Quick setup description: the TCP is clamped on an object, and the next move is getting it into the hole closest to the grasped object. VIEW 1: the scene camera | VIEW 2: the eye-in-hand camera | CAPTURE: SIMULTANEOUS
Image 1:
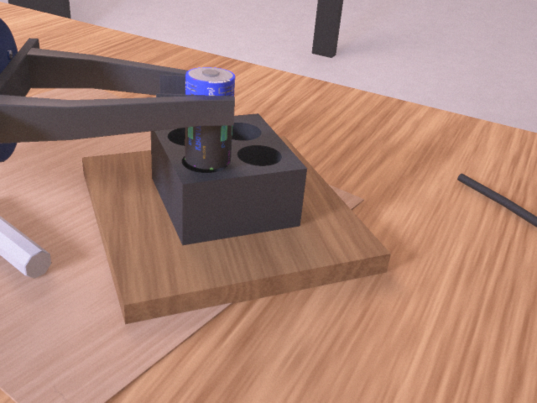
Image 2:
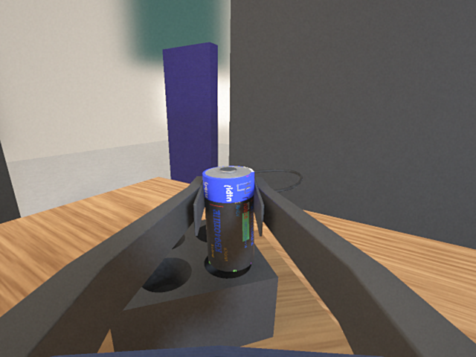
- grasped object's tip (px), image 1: [207, 159]
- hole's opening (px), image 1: [205, 161]
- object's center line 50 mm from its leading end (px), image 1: [210, 74]
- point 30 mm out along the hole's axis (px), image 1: [206, 113]
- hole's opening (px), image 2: [227, 262]
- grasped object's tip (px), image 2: [231, 256]
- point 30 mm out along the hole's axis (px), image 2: [228, 213]
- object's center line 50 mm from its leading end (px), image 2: [228, 171]
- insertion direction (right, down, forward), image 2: [-0.02, 0.96, 0.29]
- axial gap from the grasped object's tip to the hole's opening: 2 mm
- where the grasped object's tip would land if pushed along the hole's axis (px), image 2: [231, 260]
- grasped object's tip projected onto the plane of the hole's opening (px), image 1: [207, 163]
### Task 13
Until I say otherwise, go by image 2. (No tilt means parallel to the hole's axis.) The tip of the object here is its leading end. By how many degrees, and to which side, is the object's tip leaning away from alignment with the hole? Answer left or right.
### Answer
3 degrees, right
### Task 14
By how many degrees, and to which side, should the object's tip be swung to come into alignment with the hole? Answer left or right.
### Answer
3 degrees, left
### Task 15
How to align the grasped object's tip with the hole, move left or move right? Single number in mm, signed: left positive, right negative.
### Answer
2
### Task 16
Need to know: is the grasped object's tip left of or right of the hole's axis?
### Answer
right
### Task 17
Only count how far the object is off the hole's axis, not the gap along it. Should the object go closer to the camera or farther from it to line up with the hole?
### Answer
Closer
